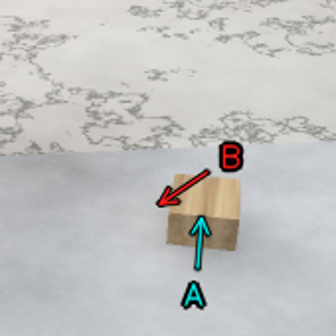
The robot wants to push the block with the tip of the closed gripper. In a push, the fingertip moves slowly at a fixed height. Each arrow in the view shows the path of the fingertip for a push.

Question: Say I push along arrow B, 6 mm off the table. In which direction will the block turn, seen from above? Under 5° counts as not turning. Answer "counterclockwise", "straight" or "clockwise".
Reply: counterclockwise

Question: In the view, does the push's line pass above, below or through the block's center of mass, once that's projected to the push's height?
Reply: Above it

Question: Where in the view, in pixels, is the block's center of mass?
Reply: [203, 210]

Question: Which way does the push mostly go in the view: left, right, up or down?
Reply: left

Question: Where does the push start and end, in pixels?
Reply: From [207, 172] to [160, 203]
